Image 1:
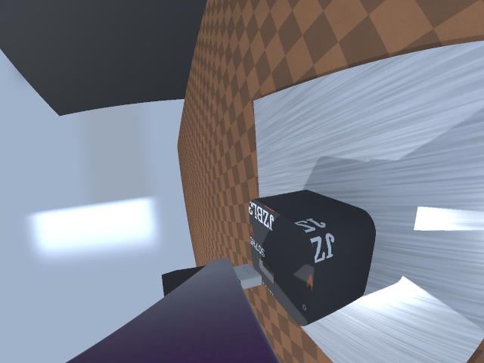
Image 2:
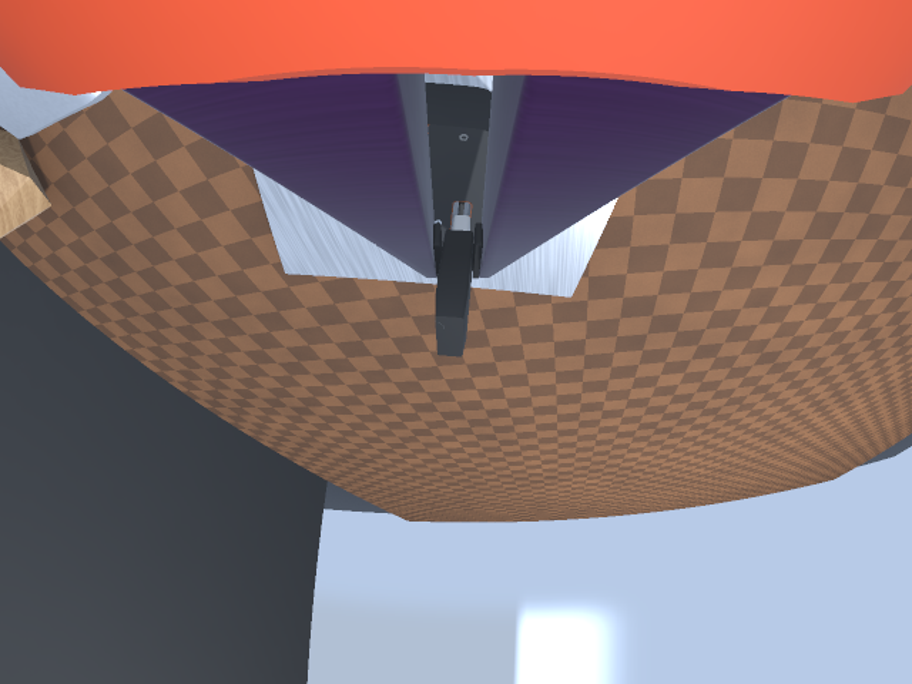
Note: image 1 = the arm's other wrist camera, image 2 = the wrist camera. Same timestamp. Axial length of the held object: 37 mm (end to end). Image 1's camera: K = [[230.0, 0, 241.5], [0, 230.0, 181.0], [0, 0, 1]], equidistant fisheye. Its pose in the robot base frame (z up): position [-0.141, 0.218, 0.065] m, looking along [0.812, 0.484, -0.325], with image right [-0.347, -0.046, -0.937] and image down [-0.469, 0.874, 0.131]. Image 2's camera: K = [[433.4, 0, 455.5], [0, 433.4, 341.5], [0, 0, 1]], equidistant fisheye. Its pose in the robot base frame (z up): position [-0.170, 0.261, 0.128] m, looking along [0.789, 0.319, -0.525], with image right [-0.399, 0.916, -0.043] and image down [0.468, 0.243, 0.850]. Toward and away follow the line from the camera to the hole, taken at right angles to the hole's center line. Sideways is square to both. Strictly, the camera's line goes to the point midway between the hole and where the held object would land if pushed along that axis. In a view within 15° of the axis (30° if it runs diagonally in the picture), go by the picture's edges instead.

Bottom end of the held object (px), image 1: (255, 273)
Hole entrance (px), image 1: (266, 270)
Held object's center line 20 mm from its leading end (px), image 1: (207, 283)
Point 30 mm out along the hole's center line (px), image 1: (194, 287)
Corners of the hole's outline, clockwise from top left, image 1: (259, 257), (273, 273), (273, 283), (259, 267)
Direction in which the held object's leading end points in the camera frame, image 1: [0.93, -0.09, 0.35]
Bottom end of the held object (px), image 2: (462, 231)
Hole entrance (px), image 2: (460, 219)
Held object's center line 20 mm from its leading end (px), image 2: (456, 283)
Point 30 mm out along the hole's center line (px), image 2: (456, 298)
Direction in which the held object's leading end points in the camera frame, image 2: [0.09, -0.83, 0.54]
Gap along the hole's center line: 0.005 m
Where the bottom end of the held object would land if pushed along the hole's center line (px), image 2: (462, 221)
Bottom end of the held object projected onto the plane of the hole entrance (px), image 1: (265, 270)
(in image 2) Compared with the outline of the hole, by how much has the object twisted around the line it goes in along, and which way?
Anticlockwise, 5°.
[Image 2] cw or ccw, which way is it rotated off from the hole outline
ccw
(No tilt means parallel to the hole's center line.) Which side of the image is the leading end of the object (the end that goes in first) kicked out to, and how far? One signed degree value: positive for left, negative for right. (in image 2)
-3°
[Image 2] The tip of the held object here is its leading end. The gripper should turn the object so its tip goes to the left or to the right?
So the tip goes to the left.
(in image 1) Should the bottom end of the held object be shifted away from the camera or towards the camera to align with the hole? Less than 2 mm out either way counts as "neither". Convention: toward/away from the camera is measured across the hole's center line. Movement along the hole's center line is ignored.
neither
